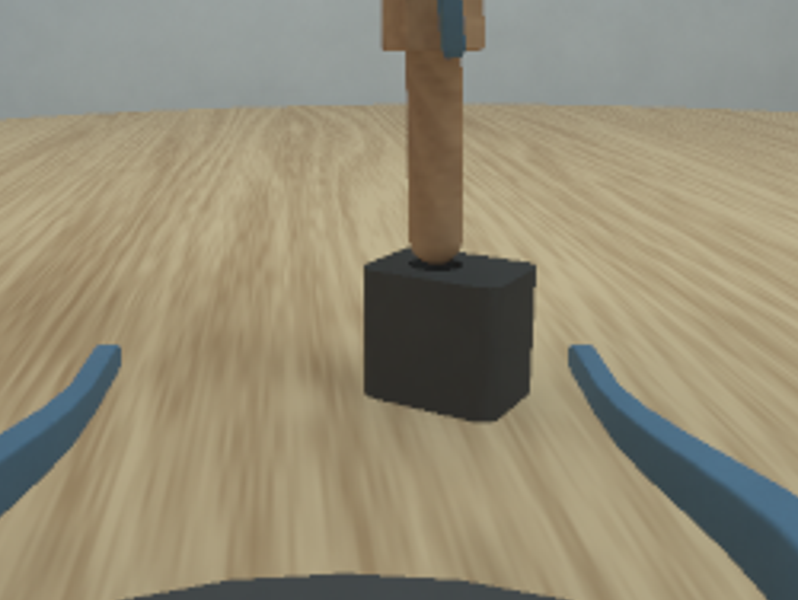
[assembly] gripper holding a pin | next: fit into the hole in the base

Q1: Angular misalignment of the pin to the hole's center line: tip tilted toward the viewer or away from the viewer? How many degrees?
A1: Toward, 1°
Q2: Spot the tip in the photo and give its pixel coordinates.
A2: (436, 262)
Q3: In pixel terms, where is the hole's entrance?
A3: (435, 264)
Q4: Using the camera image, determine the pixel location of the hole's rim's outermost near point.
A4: (435, 271)
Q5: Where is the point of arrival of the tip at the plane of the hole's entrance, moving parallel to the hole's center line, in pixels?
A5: (435, 267)
